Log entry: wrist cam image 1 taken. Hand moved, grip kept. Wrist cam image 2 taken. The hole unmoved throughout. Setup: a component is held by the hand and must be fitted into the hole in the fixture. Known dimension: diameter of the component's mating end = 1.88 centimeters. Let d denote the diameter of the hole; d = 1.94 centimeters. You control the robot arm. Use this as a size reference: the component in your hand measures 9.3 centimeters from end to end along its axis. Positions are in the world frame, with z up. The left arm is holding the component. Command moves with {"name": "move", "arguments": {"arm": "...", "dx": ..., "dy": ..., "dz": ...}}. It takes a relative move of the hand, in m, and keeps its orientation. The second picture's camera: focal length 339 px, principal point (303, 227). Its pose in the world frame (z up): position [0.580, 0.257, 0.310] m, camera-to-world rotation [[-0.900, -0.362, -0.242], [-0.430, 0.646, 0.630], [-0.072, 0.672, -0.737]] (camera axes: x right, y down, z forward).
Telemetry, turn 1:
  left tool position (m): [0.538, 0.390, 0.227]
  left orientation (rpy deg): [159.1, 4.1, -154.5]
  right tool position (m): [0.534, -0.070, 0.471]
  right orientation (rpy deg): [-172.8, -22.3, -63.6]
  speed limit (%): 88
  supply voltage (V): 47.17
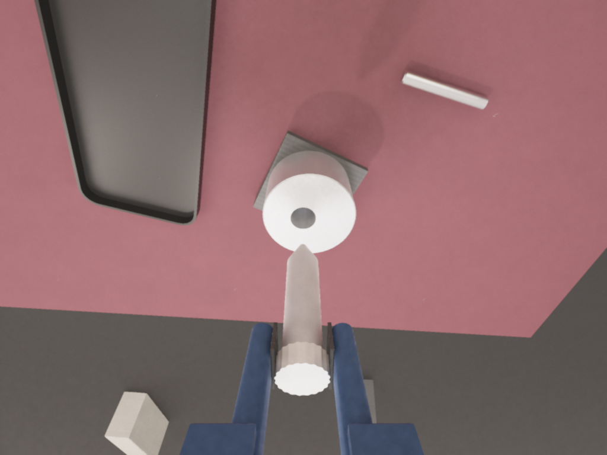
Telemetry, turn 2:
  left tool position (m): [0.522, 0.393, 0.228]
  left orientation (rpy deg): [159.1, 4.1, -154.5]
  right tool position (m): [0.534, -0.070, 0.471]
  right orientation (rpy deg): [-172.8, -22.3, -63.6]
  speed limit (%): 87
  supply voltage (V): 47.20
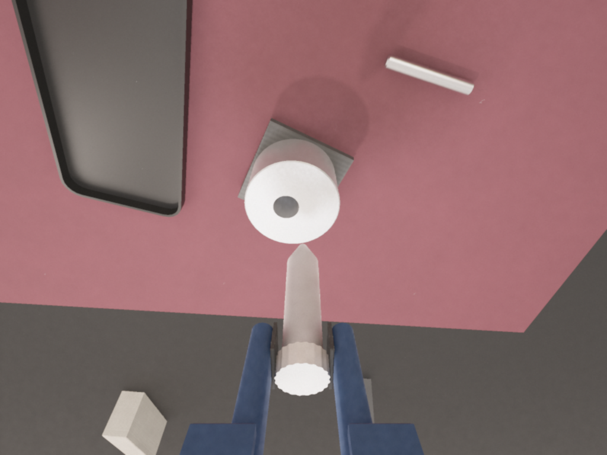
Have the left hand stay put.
{"name": "move", "arguments": {"arm": "left", "dx": 0.000, "dy": 0.000, "dz": 0.000}}

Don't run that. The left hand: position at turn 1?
[0.538, 0.390, 0.227]
